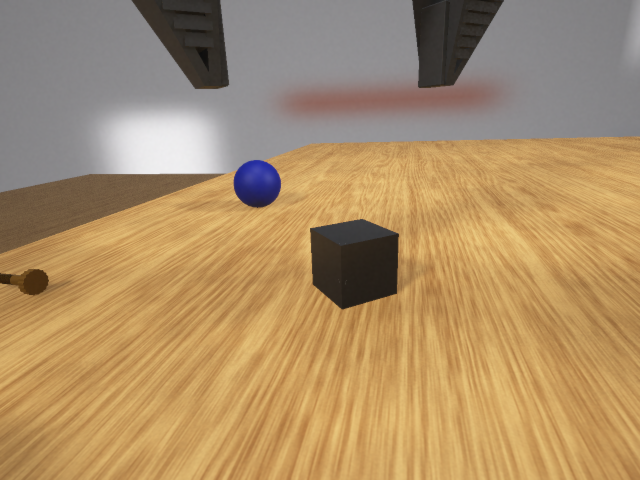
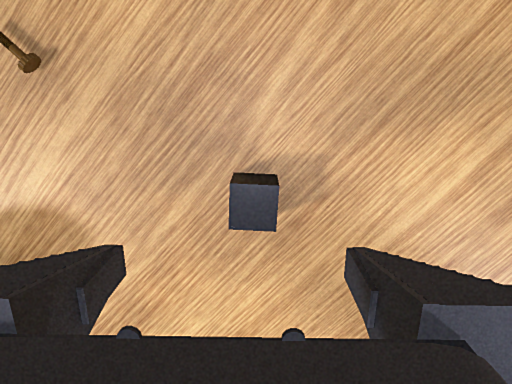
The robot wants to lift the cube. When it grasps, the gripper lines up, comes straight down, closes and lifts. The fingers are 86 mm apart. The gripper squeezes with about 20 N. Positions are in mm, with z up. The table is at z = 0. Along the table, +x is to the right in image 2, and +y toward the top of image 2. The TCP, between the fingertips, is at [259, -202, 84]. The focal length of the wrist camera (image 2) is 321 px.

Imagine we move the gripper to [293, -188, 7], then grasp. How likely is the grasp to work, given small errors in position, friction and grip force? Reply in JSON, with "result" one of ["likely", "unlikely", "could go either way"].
{"result": "could go either way"}

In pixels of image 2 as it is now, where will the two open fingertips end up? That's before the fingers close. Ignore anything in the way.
[229, 178] and [372, 179]

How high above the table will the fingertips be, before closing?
7 mm
